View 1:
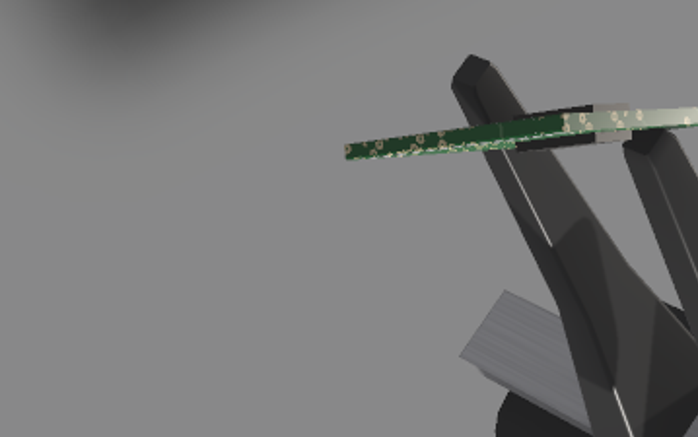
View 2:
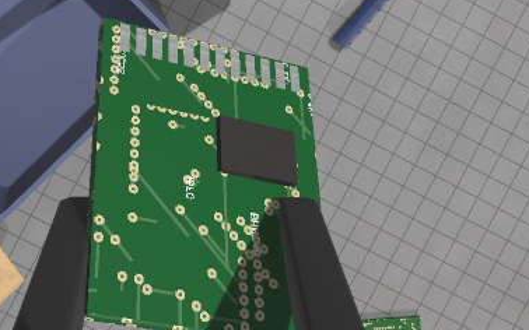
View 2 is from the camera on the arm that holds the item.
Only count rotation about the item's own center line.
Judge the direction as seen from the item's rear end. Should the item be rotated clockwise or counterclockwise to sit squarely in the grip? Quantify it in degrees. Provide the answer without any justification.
24.6 deg counterclockwise
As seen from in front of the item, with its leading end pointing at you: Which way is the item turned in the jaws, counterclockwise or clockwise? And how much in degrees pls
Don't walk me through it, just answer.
24.6 deg counterclockwise
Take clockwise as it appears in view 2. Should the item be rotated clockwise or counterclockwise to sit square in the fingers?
Counterclockwise
